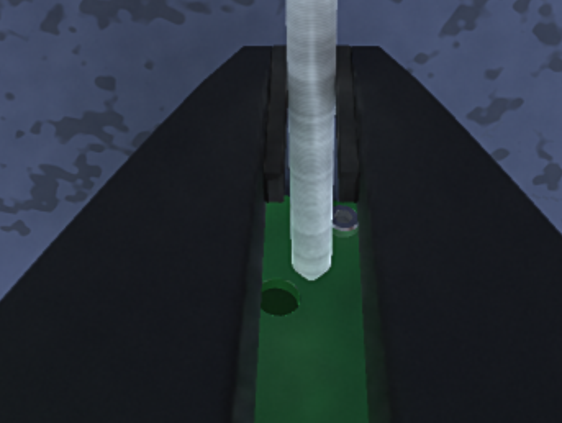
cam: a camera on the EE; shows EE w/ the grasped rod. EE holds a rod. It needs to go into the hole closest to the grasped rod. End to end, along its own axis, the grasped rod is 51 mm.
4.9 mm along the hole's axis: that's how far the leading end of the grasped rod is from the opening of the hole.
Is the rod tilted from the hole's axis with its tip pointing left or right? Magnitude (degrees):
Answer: Right, 8 degrees
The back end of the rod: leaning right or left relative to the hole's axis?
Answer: Left
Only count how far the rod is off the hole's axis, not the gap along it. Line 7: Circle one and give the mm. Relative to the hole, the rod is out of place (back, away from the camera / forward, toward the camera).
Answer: Back, away from the camera, 1 mm
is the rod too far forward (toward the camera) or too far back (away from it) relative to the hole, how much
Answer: too far back, 1 mm
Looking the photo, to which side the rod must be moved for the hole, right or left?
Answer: Left
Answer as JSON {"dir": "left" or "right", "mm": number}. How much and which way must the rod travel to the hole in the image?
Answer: {"dir": "left", "mm": 4}
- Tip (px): (311, 276)
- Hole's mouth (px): (278, 296)
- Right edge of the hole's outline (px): (299, 300)
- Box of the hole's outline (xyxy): [256, 278, 299, 315]
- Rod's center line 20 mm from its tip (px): (311, 172)
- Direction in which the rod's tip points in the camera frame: [-0.01, 0.80, 0.60]
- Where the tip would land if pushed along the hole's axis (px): (306, 298)
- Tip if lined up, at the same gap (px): (282, 274)
